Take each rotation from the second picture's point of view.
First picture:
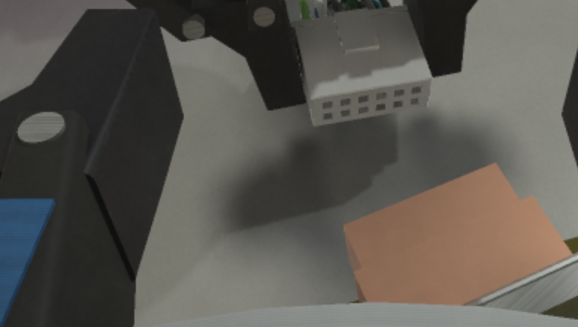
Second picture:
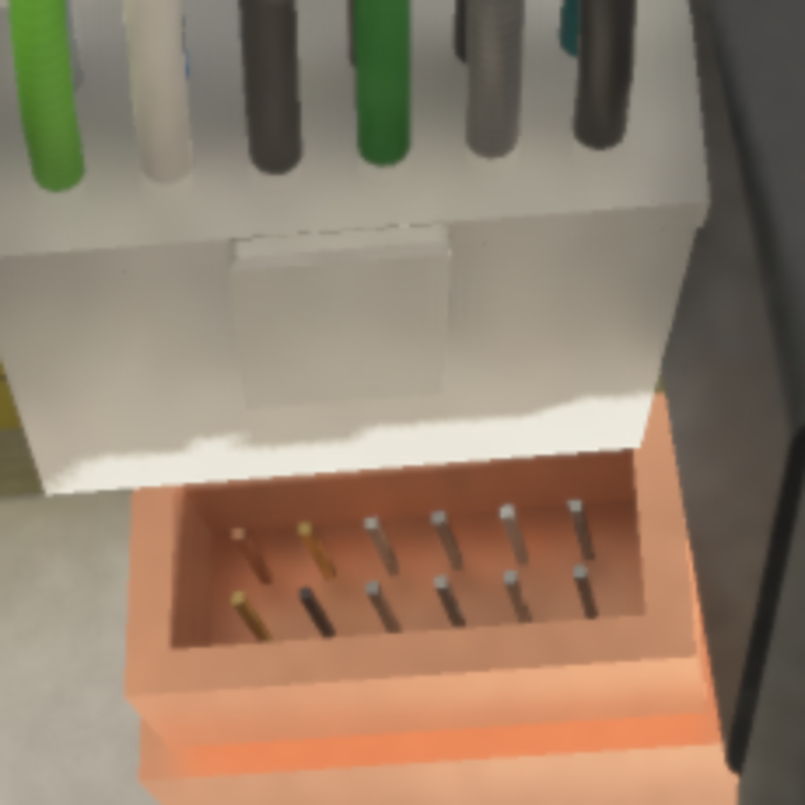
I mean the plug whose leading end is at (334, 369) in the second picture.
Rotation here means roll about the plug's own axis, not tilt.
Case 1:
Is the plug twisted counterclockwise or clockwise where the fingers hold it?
counterclockwise
